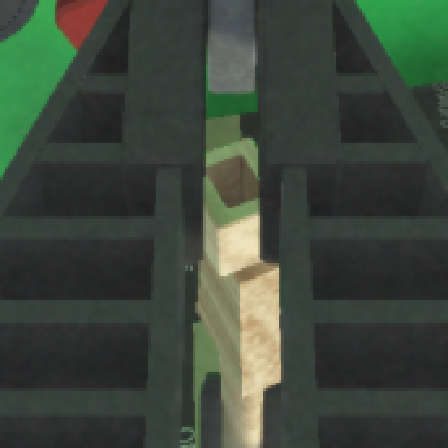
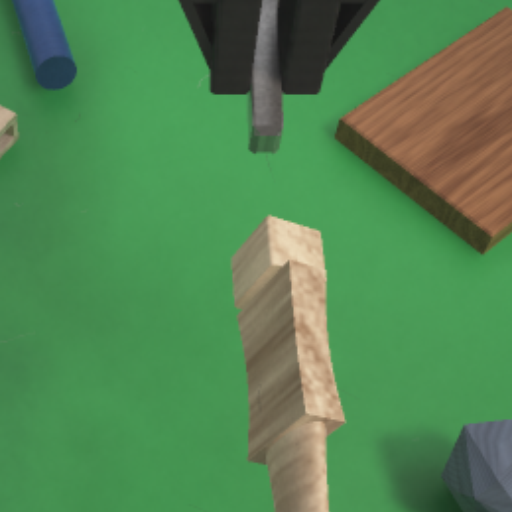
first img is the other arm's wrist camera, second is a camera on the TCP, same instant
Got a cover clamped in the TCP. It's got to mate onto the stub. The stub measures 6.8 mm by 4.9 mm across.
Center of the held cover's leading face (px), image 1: (235, 181)
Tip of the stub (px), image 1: (231, 71)
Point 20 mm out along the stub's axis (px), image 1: (231, 168)
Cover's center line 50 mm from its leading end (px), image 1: (241, 408)
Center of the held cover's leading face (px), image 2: (274, 244)
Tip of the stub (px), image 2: (266, 144)
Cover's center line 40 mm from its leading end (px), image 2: (298, 482)
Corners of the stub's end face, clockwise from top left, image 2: (255, 133), (280, 133), (276, 155), (251, 155)
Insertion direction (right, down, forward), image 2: [0.00, -0.95, 0.30]
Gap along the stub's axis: 19 mm
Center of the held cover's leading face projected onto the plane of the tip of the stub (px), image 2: (270, 136)
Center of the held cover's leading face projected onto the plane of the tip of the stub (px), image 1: (235, 88)

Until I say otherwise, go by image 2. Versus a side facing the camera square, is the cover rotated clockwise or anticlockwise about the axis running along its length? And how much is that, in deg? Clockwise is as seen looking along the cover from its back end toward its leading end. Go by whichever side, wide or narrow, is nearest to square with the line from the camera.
Clockwise, 35.3 degrees

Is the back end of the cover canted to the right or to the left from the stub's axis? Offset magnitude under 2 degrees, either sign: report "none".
Right

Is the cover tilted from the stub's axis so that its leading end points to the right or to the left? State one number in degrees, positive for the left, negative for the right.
2.5

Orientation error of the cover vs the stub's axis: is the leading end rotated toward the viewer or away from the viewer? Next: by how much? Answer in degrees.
Away, 9.2 degrees

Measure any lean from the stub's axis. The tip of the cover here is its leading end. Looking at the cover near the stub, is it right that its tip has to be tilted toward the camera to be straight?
Yes

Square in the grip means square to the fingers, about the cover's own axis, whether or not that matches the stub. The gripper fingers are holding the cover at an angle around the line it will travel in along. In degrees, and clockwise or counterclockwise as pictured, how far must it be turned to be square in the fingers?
24.9 degrees, counterclockwise

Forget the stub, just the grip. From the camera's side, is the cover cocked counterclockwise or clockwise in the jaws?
clockwise

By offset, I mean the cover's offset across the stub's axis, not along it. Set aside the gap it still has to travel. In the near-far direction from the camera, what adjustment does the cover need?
Move it farther from the camera.

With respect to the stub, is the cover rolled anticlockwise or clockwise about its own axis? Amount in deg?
Clockwise, 24.9 degrees

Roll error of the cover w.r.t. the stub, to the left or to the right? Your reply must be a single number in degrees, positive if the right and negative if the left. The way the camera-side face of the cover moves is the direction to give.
24.9
